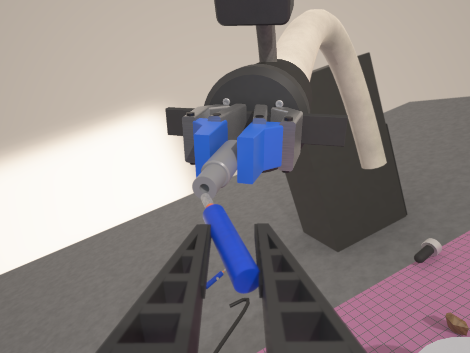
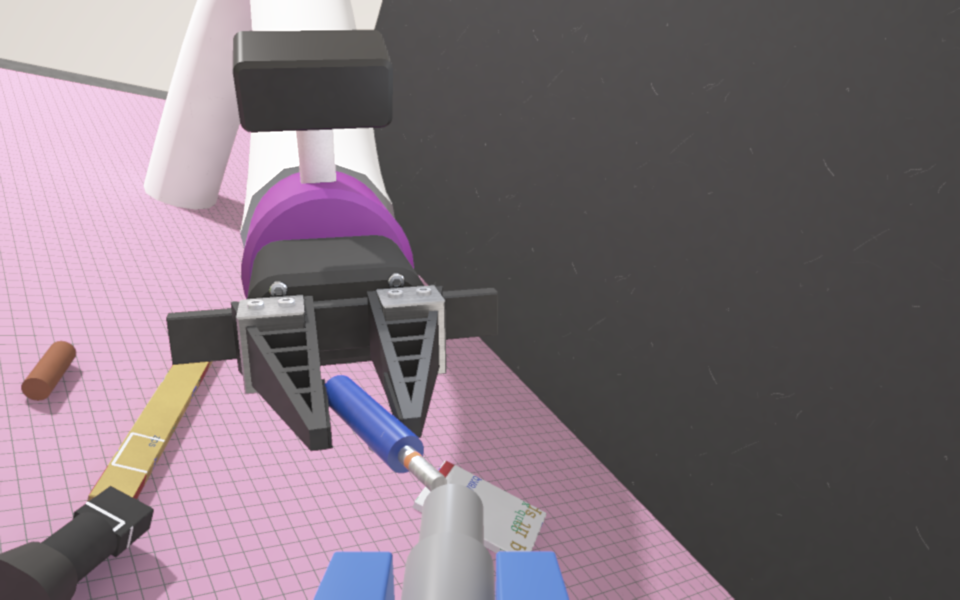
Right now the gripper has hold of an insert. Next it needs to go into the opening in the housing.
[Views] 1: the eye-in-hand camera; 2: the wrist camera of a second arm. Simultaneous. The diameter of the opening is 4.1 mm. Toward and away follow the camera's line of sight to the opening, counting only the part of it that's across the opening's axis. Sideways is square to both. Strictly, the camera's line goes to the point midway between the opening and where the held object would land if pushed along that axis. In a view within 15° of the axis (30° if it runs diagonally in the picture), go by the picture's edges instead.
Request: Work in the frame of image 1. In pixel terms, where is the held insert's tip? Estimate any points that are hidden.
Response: [205, 197]

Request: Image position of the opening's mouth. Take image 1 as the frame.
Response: [204, 188]

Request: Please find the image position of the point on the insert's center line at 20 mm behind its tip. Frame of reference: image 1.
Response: [219, 225]

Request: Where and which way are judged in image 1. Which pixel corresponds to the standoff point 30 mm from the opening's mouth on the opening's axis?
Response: [173, 227]

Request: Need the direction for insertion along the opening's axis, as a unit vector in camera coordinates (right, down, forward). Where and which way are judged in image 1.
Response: [0.25, -0.38, 0.89]

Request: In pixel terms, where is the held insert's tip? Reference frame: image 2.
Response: [438, 485]

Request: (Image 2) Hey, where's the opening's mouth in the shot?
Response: [453, 509]

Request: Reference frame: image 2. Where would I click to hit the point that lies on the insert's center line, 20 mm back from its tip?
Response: [389, 439]

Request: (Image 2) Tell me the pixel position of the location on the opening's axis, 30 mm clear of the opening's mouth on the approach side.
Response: [458, 421]

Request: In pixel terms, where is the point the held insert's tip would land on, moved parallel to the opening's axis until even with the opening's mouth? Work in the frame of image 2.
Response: [436, 510]

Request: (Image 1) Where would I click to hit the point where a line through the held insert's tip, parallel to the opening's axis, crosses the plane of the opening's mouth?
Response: [211, 189]

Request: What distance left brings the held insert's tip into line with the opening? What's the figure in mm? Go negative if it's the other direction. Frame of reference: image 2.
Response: -2.8

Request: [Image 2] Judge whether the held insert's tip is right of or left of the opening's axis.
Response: Left

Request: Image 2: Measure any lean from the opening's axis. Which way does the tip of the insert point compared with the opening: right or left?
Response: Right

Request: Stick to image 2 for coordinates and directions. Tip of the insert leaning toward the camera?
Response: Yes

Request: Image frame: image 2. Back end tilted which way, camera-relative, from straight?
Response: Away from the camera.
